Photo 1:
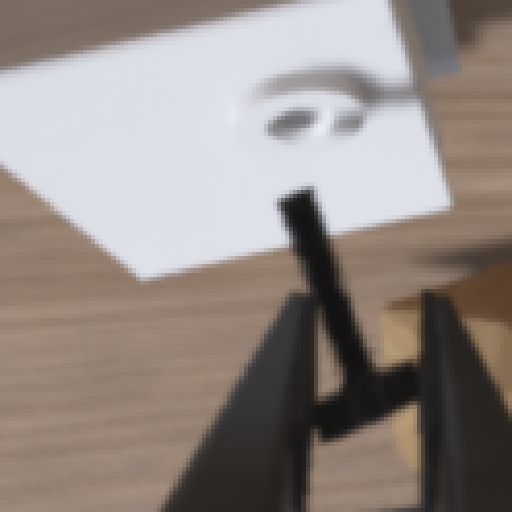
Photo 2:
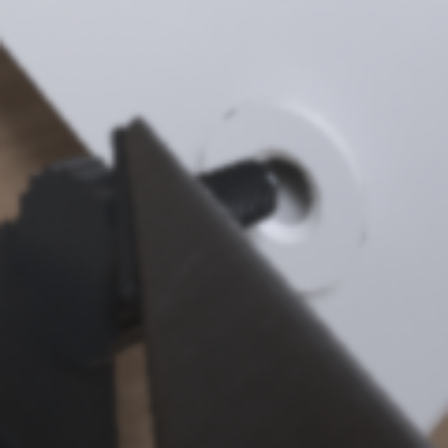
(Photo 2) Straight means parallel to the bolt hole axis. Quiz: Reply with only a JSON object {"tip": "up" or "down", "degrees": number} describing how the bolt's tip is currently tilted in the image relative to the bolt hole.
{"tip": "down", "degrees": 3}

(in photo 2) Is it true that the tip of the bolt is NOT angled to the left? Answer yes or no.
yes

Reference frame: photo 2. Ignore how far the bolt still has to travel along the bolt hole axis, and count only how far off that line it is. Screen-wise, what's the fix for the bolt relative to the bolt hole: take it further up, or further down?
Take it further down on the screen.

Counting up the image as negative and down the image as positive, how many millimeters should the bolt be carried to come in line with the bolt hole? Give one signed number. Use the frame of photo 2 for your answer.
+3 mm

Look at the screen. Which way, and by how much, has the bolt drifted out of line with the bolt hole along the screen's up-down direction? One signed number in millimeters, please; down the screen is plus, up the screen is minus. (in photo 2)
-3 mm
